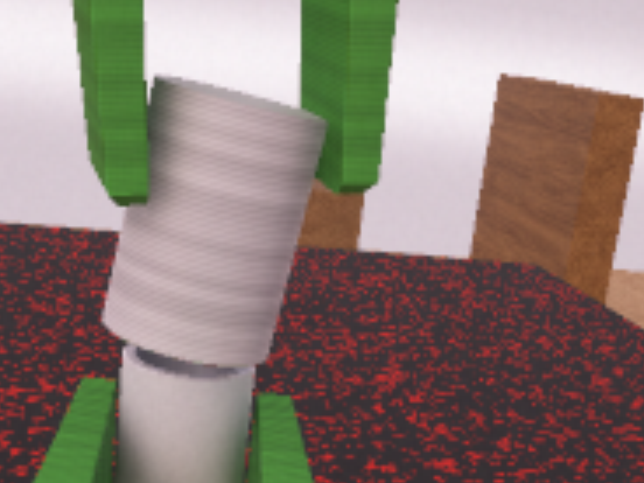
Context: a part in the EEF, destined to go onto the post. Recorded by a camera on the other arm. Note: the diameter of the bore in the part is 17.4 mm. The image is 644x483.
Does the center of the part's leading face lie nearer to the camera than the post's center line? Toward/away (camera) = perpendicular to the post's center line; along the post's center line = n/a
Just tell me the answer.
Yes
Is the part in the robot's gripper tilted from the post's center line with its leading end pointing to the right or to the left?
Left
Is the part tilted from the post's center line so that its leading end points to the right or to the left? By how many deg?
Left, 8.3°
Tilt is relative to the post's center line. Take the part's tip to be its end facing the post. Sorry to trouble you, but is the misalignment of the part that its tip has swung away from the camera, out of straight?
No
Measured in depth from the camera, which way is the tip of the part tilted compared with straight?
Toward the camera
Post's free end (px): (189, 354)
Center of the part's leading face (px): (185, 338)
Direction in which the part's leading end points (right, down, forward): [-0.25, 0.92, 0.31]
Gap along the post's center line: 4 mm
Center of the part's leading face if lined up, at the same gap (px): (191, 327)
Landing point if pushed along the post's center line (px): (183, 365)
